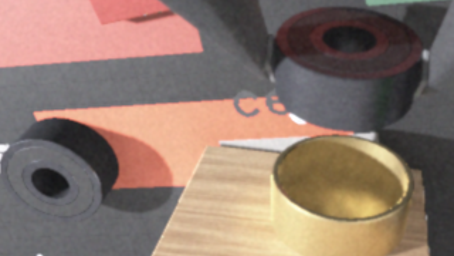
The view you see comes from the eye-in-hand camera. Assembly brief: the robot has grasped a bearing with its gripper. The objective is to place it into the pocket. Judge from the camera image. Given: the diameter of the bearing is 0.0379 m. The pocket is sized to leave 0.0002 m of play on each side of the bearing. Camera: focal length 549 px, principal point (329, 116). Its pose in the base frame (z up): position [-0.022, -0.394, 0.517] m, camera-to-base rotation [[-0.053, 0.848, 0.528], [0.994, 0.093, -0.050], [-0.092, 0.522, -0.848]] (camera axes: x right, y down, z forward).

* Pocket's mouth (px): (343, 173)
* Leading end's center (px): (344, 88)
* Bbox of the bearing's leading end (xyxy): [275, 52, 413, 132]
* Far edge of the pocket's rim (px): (347, 137)
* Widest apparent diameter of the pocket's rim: 128 px
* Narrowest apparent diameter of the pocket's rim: 78 px
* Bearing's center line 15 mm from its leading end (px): (349, 40)
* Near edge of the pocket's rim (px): (339, 216)
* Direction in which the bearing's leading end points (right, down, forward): [-0.07, 0.79, 0.60]
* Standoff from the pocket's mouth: 0.0287 m
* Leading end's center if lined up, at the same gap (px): (353, 89)
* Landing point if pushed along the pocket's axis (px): (335, 172)
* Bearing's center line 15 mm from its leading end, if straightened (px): (350, 37)
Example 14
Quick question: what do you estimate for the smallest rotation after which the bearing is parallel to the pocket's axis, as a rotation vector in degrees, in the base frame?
[0, -5, 0]
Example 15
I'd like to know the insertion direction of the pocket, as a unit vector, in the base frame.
[1.00, -0.03, 0.00]
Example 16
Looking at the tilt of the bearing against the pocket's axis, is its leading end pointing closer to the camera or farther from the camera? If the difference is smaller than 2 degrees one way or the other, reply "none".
Farther
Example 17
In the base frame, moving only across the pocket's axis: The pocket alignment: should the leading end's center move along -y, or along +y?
+y
